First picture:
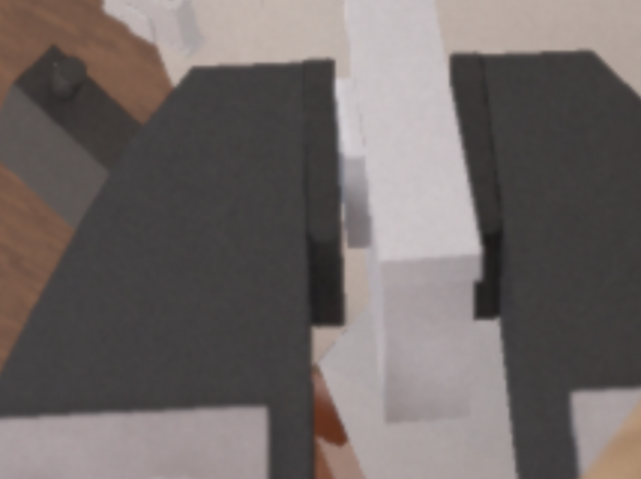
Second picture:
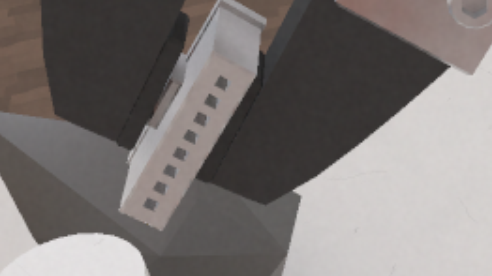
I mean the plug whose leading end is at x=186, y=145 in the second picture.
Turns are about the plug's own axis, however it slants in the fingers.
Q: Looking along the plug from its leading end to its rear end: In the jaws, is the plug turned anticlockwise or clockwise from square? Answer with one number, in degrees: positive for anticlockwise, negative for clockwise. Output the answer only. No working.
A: -3

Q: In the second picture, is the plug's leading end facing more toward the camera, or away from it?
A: toward

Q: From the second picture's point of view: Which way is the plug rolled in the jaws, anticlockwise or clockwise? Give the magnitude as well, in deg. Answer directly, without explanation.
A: clockwise, 3°

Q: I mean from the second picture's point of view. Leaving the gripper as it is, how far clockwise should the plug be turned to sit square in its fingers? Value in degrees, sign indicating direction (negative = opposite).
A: -3

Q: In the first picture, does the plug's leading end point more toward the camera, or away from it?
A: away

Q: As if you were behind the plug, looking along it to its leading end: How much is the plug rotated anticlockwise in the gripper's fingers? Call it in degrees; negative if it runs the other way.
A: 3
